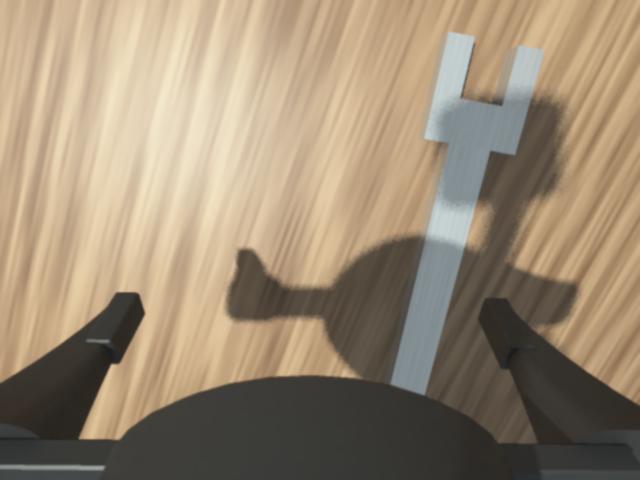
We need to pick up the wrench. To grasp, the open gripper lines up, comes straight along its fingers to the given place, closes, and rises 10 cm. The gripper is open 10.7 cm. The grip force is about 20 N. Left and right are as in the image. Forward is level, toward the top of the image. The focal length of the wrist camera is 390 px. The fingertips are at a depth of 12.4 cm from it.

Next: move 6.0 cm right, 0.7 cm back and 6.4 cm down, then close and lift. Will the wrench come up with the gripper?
Yes.

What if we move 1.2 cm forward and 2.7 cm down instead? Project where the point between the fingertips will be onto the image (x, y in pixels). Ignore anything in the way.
(313, 246)

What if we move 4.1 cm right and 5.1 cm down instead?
(405, 258)

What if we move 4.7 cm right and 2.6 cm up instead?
(496, 346)

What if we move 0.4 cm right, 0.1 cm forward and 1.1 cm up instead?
(327, 318)

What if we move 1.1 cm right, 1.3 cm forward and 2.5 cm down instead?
(342, 246)

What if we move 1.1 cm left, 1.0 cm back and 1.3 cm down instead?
(283, 317)

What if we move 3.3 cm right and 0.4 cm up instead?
(421, 311)

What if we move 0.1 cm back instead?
(312, 308)
